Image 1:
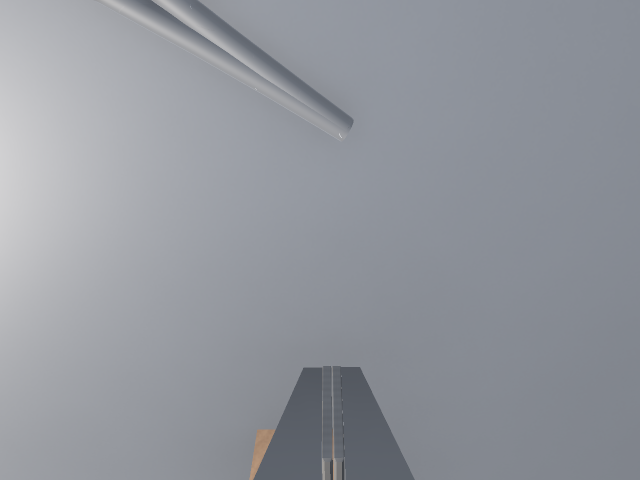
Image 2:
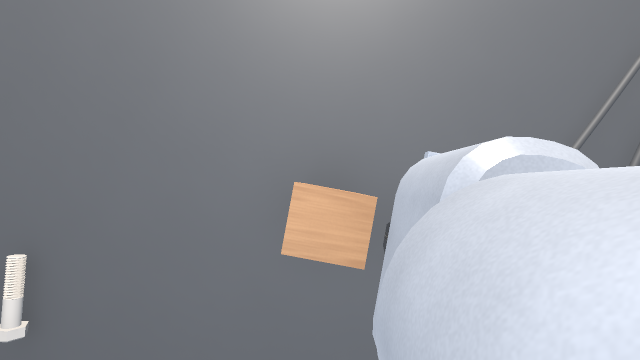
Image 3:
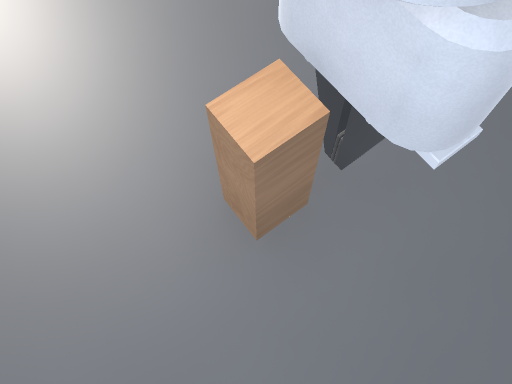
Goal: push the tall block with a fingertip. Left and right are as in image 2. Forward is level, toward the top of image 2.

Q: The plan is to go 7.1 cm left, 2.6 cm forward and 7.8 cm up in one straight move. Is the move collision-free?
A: No.
